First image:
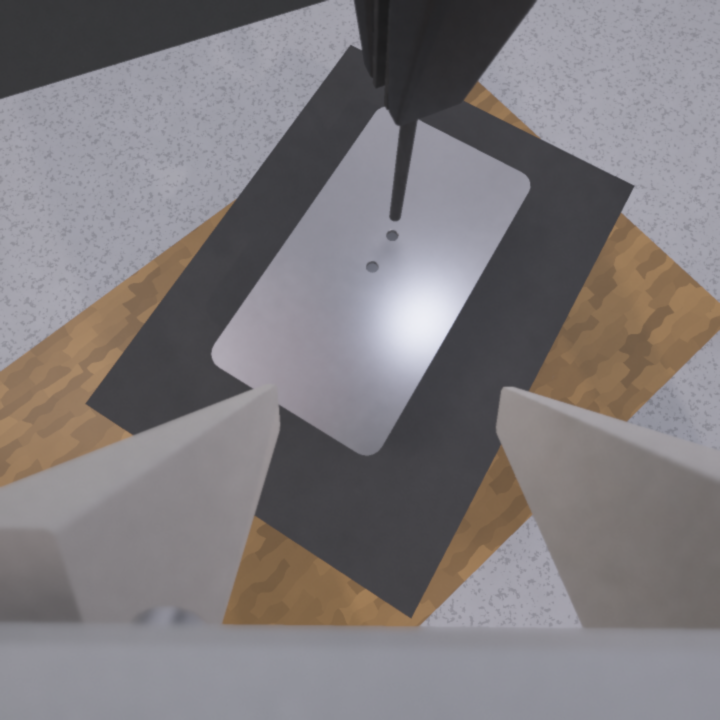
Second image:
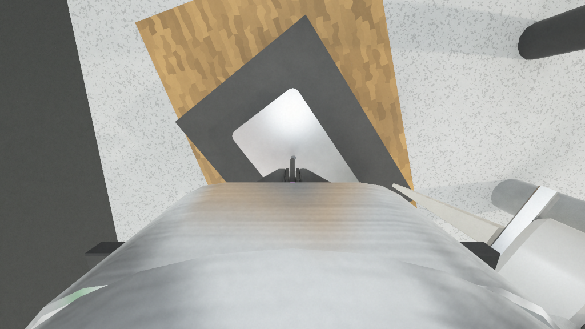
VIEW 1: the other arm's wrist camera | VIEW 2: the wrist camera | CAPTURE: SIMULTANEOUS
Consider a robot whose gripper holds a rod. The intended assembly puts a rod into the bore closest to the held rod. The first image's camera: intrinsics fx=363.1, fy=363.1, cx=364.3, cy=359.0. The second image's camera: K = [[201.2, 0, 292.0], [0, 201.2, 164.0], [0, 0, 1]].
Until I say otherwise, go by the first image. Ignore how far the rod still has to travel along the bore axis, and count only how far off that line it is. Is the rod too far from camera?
Yes
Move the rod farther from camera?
No
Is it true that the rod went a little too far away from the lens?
Yes
